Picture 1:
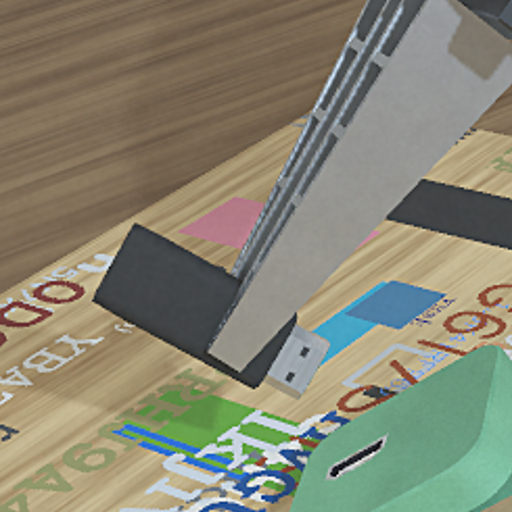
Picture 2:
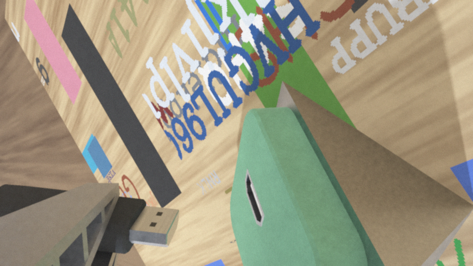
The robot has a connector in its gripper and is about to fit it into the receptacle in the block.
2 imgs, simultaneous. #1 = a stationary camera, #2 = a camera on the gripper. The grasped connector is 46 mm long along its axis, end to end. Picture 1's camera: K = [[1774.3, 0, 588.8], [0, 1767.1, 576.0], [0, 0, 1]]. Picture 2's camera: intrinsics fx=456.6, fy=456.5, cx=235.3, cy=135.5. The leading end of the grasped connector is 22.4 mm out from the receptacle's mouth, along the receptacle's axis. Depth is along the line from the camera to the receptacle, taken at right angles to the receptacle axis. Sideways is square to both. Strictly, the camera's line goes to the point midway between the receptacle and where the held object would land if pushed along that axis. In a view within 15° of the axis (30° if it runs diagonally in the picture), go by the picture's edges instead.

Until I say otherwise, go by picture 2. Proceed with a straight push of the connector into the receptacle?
No. Swing the connector's tail end 13 degrees down in the image and 16 degrees closer to the camera, pivoting on its leading end. Roll it 26 degrees clockwise, as seen from its tail end. Shift the connector 5.3 mm up in the image and 4.4 mm farther from the camera. Then guide it straight in.
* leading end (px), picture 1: (314, 371)
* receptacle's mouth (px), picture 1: (355, 460)
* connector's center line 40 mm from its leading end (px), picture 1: (141, 277)
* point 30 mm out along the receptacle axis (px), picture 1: (266, 361)
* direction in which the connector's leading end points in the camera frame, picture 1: [0.82, 0.44, 0.38]
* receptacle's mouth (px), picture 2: (253, 199)
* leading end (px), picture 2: (173, 229)
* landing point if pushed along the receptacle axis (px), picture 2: (260, 219)
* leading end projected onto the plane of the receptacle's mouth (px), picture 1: (380, 446)
